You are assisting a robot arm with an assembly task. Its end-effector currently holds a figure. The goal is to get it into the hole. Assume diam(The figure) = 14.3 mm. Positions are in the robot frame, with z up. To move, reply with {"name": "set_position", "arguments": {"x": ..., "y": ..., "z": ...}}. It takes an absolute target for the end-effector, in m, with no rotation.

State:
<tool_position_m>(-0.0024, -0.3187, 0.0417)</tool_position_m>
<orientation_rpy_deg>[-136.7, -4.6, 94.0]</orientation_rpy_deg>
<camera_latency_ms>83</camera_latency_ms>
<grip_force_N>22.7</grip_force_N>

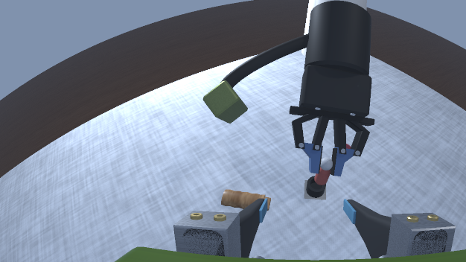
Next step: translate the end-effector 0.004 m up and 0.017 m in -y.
{"name": "set_position", "arguments": {"x": -0.0024, "y": -0.3357, "z": 0.0457}}
